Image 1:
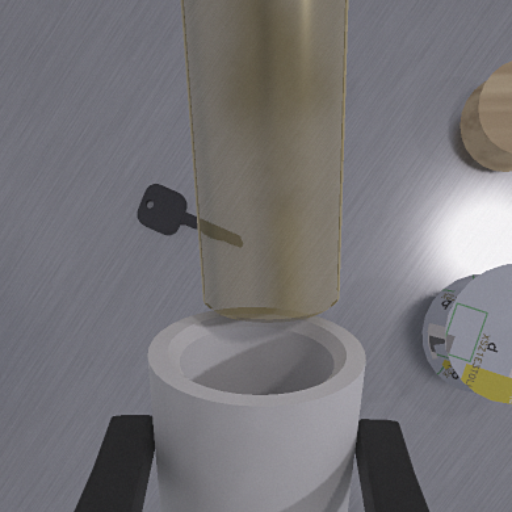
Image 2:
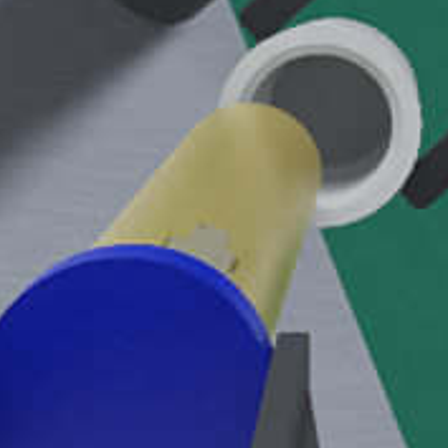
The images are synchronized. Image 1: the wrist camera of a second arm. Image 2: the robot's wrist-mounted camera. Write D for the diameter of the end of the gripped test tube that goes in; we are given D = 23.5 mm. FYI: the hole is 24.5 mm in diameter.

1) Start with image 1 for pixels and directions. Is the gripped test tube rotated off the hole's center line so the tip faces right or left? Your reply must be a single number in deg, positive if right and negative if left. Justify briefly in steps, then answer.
Tip at [271, 300]
30 mm back along its center line: [267, 111]
If it were straight, that would be at [277, 112]
The difference has a component of 10.0 px left
At about 6.67 px/mm, that's 10.0 / 6.67 = 1.5 mm
Its rear end leans asin(1.5 / 30) = 3° that way, so its tip points right
Answer: 3
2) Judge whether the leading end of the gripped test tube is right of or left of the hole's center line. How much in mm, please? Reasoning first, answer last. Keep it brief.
Tip at [271, 300], hole at [257, 349]
Gap along the axis ≈ 2.9 mm
Pushed straight in, it lands at [270, 316]
Its miss has a component of 12.5 px right
Scale that way ≈ 6.0 px/mm
Offset = 12.5 / 6.0 = 2.1 mm
Answer: right, 2.1 mm
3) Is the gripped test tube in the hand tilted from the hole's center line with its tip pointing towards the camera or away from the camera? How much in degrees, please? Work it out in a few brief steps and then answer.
If it were straight, the gripped test tube would be seen about 68° from end-on
It's seen about 71° from end-on
Its rear end leans 71 - 68 = 3° away from the camera, so its tip points towards the camera
Answer: towards, 3°
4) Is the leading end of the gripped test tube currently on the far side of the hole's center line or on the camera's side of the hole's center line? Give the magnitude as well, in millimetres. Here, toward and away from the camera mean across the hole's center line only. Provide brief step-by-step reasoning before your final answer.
Tip at [271, 300], hole at [257, 349]
Gap along the axis ≈ 2.9 mm
Pushed straight in, it lands at [270, 316]
Its miss has a component of 33.5 px away from the camera
Scale that way ≈ 2.56 px/mm
Offset = 33.5 / 2.56 = 13.1 mm
Answer: far side, 13.1 mm
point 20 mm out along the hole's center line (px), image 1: [259, 222]
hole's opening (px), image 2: [319, 126]
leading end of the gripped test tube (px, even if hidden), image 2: [250, 171]
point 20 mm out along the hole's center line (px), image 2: [312, 137]
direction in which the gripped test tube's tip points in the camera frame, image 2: [-0.08, -0.12, 0.99]
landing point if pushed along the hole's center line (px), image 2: [251, 170]
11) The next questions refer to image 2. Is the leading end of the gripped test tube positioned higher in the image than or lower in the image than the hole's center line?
lower
